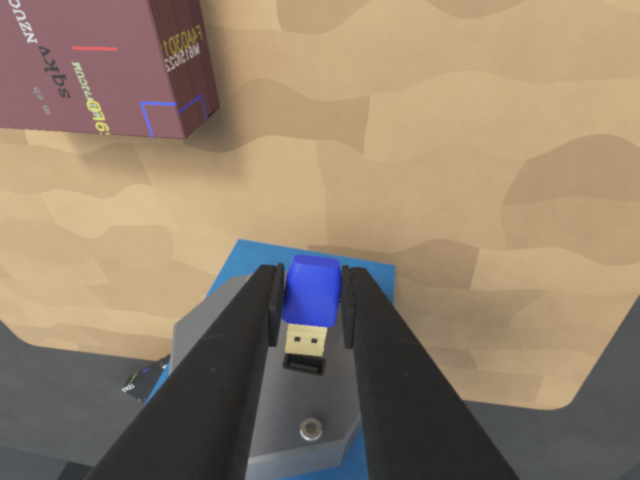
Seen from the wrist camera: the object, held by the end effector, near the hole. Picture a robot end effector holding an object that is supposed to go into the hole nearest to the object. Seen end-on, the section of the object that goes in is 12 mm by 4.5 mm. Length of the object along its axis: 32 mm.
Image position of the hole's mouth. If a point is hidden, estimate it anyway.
(304, 363)
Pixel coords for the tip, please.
(303, 350)
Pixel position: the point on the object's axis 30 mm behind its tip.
(316, 266)
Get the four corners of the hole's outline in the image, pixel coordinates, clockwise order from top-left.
(288, 353), (323, 360), (321, 373), (284, 366)
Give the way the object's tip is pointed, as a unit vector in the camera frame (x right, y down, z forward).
[-0.14, 0.93, 0.35]
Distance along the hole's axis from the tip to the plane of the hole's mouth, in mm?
8.8 mm
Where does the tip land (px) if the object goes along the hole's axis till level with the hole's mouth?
(302, 365)
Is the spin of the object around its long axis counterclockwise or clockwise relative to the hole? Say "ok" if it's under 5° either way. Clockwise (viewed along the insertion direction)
Counterclockwise
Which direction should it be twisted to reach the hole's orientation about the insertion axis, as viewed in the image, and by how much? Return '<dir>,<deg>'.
clockwise,10
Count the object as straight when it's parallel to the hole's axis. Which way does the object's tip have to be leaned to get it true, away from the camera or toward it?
Away
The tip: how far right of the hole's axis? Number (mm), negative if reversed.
-0.5
